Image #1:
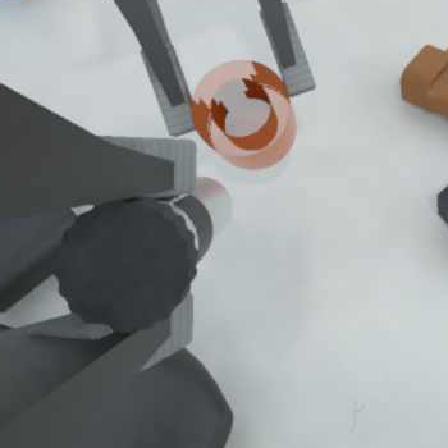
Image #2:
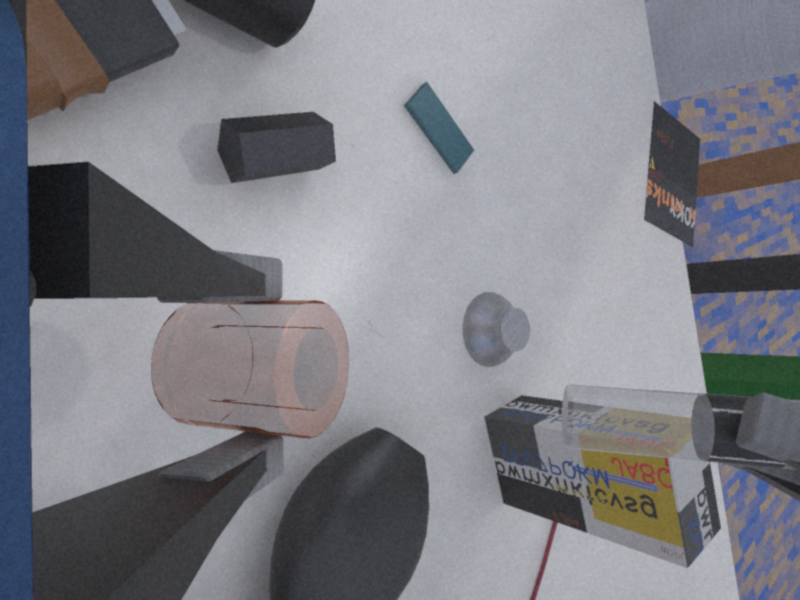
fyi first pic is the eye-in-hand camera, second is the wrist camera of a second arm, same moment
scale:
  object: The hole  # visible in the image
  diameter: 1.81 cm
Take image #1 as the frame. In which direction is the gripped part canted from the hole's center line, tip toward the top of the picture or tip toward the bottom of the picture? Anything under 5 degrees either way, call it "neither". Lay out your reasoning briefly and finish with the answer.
Tip at x=200, y=208
50 mm back along its center line: x=143, y=252
If it were straight, that would be at x=136, y=184
The difference has a component of 67.3 px toward the bottom of the picture
At about 6.52 px/mm, that's 67.3 / 6.52 = 10.3 mm
Its rear end leans asin(10.3 / 50) = 12° that way, so its tip points toward the top of the picture
So: Up
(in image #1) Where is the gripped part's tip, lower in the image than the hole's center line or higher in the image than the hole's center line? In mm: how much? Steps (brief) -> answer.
Tip at x=200, y=208, hole at x=240, y=107
Gap along the axis ≈ 48.4 mm
Pushed straight in, it lands at x=233, y=221
Its miss has a component of 114.5 px toward the bottom of the picture
Scale that way ≈ 3.33 px/mm
Offset = 114.5 / 3.33 = 34.4 mm
So: 34.4 mm lower
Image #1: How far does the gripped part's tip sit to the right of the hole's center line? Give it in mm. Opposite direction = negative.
-1.1
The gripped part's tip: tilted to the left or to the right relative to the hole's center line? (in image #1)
Left
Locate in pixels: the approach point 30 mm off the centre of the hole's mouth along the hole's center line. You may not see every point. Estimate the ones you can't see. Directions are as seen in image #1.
x=223, y=81
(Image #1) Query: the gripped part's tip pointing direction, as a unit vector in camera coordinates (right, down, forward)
[-0.05, -0.03, 1.00]
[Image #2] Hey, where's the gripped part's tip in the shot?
x=564, y=415
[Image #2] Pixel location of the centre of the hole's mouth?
x=317, y=368
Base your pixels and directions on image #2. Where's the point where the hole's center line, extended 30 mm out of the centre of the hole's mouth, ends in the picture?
x=448, y=376
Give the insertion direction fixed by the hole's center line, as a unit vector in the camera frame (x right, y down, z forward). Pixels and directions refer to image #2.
[-0.92, 0.00, 0.39]
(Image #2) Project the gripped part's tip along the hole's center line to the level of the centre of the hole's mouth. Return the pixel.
x=380, y=400
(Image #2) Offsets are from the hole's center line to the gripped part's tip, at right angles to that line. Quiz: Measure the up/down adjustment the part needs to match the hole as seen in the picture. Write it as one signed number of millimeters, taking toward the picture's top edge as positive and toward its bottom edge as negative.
+6.5 mm
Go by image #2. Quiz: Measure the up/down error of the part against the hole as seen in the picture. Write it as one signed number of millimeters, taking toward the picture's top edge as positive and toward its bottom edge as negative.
-6.5 mm
